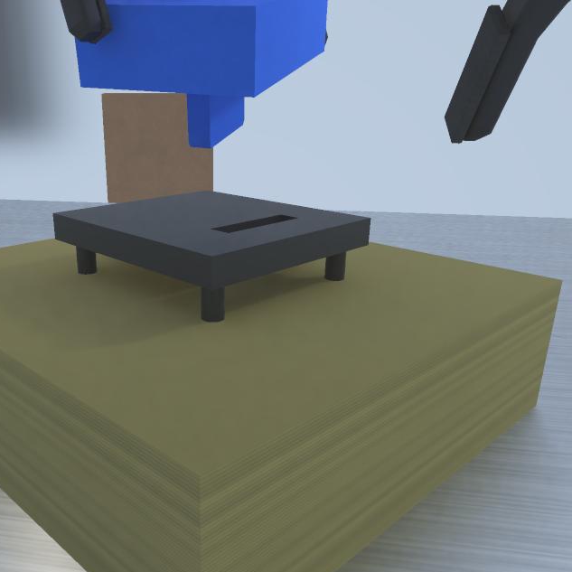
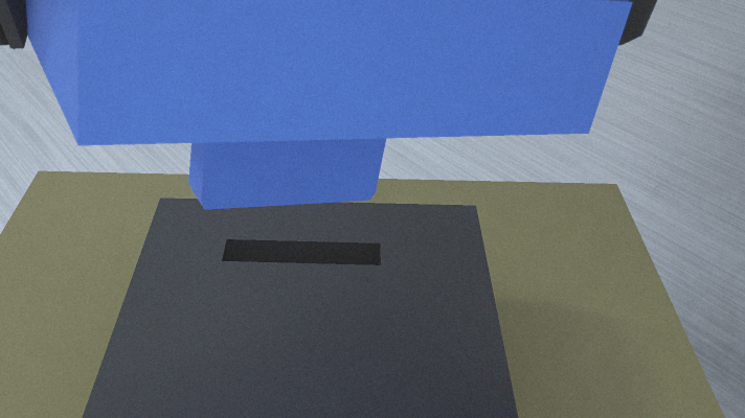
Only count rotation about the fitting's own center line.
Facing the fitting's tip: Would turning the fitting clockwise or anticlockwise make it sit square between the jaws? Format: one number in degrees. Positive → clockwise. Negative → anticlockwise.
-23
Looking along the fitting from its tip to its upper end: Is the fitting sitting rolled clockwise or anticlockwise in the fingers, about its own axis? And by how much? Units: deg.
23° clockwise
